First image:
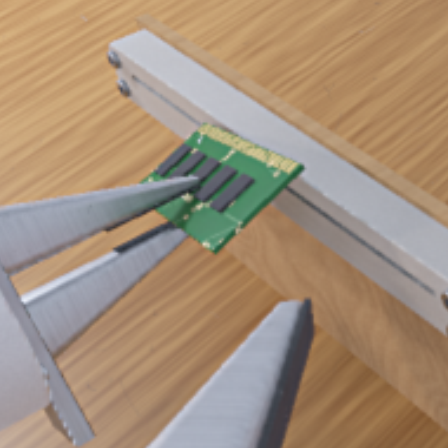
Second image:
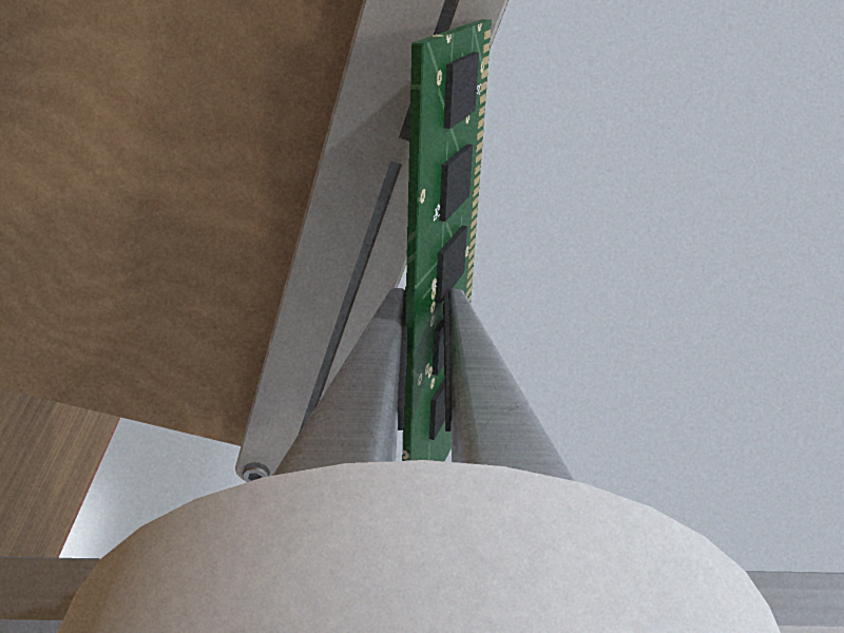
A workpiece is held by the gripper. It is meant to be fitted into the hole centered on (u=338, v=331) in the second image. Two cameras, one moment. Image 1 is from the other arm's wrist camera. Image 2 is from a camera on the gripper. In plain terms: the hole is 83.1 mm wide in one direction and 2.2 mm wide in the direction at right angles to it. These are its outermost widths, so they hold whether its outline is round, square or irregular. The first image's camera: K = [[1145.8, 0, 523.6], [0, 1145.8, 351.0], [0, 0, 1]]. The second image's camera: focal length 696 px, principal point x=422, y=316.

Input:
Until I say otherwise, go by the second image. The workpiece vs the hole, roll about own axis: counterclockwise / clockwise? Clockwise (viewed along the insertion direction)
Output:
Counterclockwise
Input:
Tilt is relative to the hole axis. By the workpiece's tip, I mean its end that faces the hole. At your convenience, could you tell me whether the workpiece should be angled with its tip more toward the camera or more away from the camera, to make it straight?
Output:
Toward
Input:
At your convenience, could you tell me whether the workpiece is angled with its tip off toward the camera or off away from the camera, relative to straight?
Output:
Away
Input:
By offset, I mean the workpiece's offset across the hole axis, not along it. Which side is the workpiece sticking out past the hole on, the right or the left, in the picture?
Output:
right
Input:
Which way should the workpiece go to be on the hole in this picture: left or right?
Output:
left
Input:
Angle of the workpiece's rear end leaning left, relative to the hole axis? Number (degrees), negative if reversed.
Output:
19.9
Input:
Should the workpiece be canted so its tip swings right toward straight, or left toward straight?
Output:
Left
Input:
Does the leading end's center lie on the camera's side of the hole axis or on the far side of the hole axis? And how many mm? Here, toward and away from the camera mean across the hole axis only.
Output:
Camera's side, 26 mm
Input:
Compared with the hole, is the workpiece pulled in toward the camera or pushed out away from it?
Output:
Pulled in
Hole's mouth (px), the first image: x=344, y=228
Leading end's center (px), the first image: x=250, y=142
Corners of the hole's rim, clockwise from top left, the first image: x=267, y=171, x=431, y=288, x=432, y=295, x=269, y=177
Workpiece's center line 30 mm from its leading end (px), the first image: x=174, y=215
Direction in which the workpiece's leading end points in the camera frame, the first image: [0.68, -0.71, 0.18]
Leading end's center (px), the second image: x=470, y=254
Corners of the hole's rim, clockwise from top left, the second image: x=388, y=167, x=399, y=170, x=300, y=454, x=292, y=452
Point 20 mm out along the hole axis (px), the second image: x=326, y=393
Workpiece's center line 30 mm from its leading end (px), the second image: x=414, y=326
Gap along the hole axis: 7 mm
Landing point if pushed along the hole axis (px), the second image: x=469, y=236
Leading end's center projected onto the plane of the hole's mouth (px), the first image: x=271, y=133
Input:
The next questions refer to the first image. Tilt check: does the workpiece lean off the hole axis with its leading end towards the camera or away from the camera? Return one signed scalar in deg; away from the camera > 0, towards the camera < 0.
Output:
-12.6
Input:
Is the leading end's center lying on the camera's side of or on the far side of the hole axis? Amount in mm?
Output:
Far side, 15 mm
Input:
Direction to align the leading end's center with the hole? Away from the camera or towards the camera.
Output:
Towards
